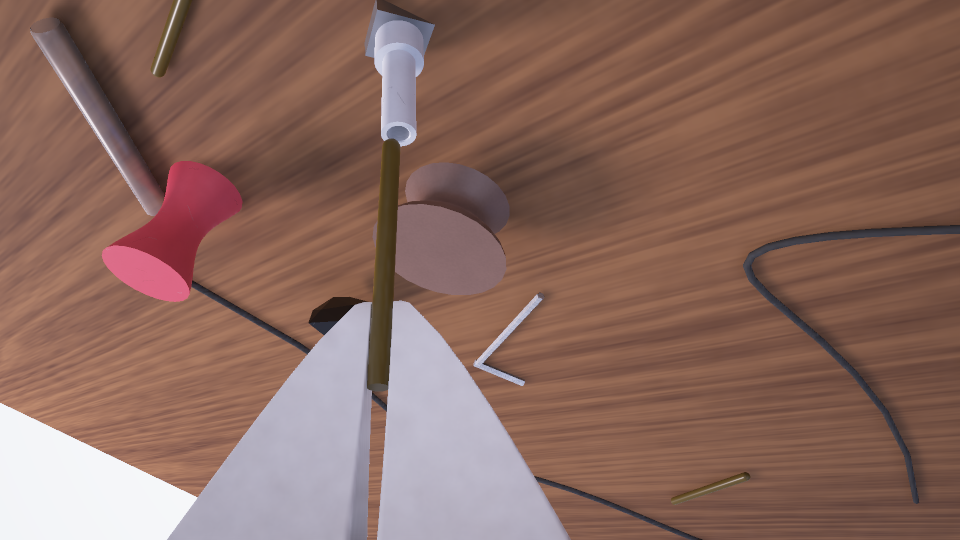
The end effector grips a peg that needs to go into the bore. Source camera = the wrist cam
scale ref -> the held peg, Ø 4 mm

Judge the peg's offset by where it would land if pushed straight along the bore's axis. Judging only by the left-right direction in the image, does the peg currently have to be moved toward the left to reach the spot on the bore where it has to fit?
No
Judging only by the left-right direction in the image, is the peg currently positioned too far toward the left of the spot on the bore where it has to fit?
Yes
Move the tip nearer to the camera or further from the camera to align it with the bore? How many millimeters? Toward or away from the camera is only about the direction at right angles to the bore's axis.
Nearer, 0.5 mm
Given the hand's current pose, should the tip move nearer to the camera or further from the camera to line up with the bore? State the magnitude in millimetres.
Nearer, 0.5 mm
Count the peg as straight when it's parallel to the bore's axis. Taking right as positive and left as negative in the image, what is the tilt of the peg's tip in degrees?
2°
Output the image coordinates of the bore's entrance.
(398, 134)
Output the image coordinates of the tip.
(391, 140)
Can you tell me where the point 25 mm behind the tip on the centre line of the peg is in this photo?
(386, 234)
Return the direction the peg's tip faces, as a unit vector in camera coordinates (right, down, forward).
[-0.03, -0.86, 0.51]
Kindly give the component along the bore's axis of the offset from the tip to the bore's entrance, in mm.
1.5 mm
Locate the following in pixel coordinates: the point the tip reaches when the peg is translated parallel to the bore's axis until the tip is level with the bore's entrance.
(391, 135)
